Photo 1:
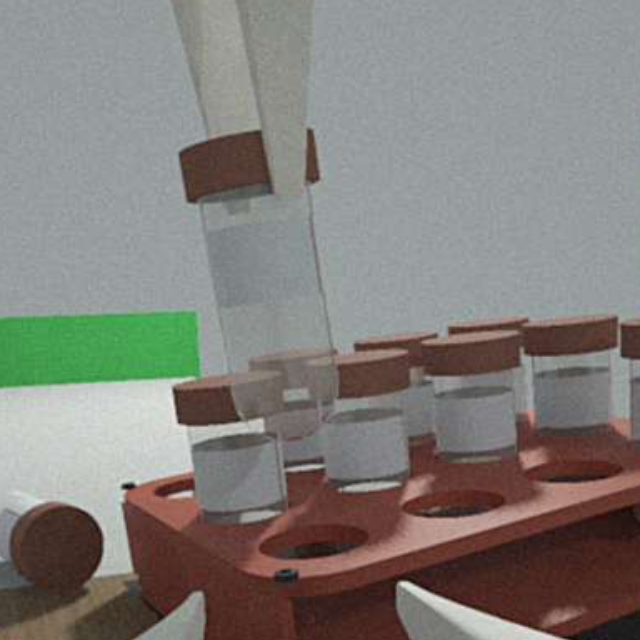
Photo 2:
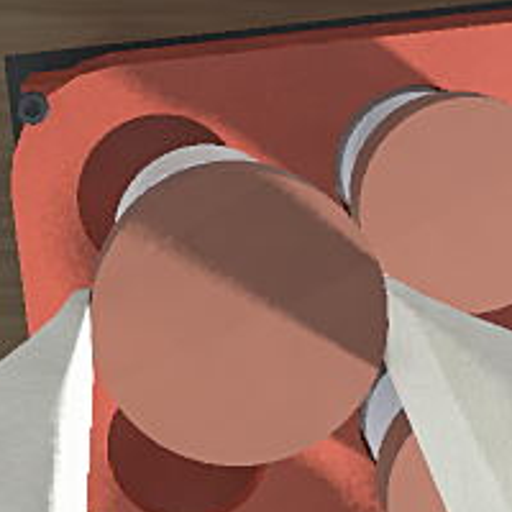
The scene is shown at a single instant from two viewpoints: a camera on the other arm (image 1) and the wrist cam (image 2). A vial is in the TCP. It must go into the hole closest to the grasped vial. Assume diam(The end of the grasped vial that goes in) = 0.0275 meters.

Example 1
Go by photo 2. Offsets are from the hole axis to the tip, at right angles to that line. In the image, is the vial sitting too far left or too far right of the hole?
Right
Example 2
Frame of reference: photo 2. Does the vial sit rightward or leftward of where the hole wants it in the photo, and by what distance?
Rightward, 6 mm
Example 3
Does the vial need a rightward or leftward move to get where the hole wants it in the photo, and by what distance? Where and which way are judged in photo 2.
Leftward, 6 mm
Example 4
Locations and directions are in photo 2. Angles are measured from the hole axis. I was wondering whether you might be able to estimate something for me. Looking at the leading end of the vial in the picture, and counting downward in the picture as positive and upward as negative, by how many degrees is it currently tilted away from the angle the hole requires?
+2°
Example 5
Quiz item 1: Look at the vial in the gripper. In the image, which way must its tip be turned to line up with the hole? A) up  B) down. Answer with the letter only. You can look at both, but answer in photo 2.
A
